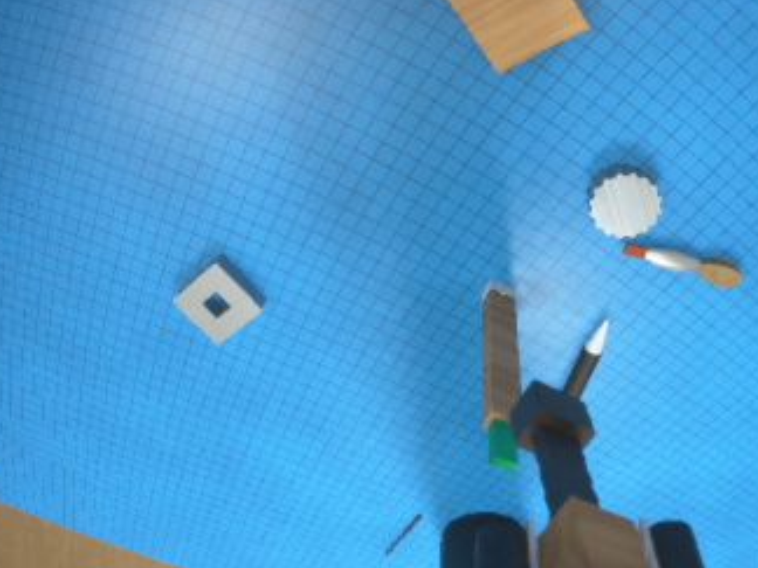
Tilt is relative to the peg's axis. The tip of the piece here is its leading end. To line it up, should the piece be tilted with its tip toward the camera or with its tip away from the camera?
Tilt it 7° with its tip toward the camera.
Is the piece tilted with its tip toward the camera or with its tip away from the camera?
It's tilted 7° with its tip away from the camera.
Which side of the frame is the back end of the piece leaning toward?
Right
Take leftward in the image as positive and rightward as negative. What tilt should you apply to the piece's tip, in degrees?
-5°
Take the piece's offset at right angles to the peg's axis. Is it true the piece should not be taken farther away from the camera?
No
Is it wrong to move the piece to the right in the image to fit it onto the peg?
Yes
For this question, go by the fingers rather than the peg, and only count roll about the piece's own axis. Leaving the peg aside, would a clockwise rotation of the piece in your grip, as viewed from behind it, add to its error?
Yes
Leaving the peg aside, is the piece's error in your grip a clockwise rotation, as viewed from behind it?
Yes
